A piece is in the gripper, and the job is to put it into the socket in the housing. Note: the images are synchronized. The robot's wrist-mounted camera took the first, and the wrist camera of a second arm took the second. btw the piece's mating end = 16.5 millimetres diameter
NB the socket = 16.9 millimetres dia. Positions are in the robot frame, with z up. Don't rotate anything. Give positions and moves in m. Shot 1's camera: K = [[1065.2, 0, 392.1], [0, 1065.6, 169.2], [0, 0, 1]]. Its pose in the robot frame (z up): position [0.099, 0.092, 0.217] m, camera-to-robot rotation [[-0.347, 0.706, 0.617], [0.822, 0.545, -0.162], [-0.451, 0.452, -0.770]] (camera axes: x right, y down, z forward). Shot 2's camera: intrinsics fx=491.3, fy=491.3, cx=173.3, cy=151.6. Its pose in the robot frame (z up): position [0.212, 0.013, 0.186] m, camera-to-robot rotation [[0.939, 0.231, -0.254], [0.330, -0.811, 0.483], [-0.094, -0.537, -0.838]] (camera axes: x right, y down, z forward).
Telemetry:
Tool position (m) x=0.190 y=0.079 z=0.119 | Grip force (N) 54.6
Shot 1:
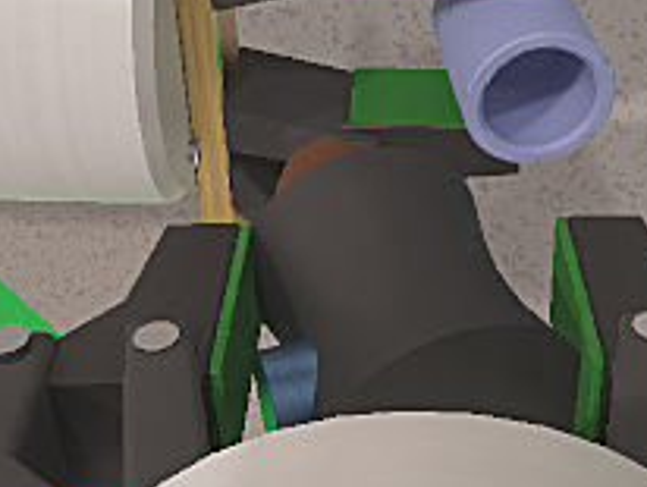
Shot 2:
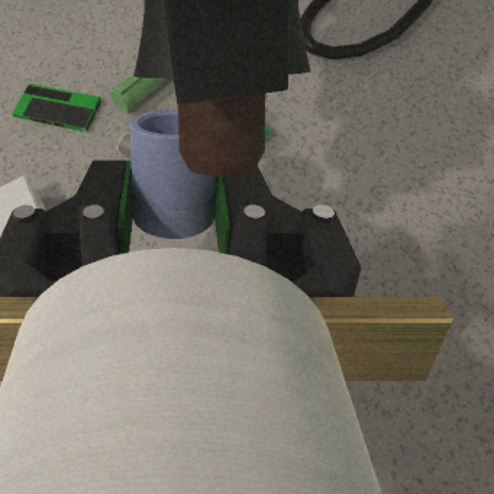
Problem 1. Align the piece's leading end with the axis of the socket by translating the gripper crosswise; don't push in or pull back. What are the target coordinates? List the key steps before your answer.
Now at x=0.190 y=0.079 z=0.119
Move by x=-0.019 y=0.021 z=-0.017
x: 0.190 - 0.019 = 0.171
y: 0.079 + 0.021 = 0.100
z: 0.119 - 0.017 = 0.102
So: x=0.171 y=0.100 z=0.102
